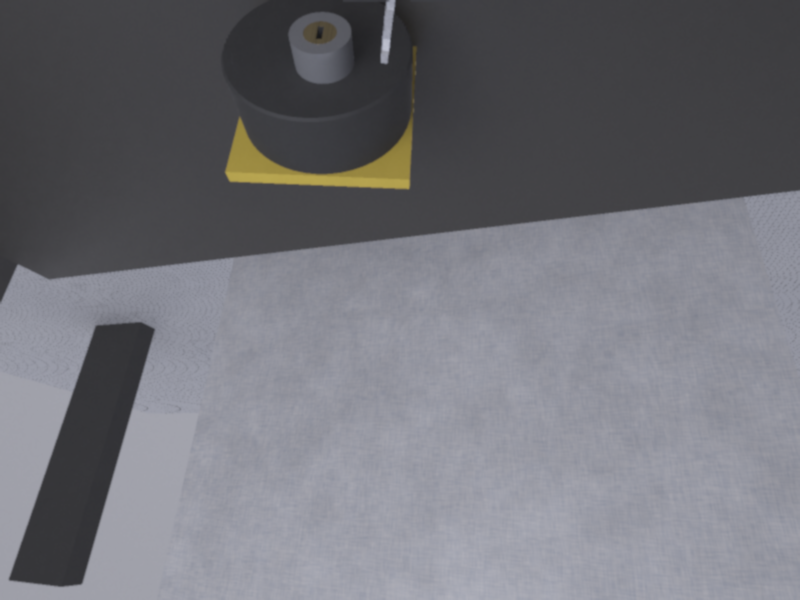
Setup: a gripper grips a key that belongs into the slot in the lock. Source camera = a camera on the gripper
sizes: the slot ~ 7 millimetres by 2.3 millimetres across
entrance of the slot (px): (319, 32)
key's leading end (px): (384, 60)
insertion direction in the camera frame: [0.00, 0.42, 0.91]
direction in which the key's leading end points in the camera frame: [-0.12, 0.41, 0.90]
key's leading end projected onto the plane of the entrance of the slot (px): (385, 99)
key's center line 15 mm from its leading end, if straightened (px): (382, 14)
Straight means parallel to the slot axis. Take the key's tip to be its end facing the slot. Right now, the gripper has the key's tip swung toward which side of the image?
Left
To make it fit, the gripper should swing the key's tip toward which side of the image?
Right
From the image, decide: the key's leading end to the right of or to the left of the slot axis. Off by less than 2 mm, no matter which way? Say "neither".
right
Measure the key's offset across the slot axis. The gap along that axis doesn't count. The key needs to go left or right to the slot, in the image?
Left
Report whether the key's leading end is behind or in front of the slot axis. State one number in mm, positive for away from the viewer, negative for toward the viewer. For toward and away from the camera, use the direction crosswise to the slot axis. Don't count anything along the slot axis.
-36.5
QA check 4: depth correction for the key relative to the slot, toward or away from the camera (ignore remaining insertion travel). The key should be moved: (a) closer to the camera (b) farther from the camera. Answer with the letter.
b
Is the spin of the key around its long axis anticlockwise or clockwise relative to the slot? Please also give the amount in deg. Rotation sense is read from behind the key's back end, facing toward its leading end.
anticlockwise, 3°
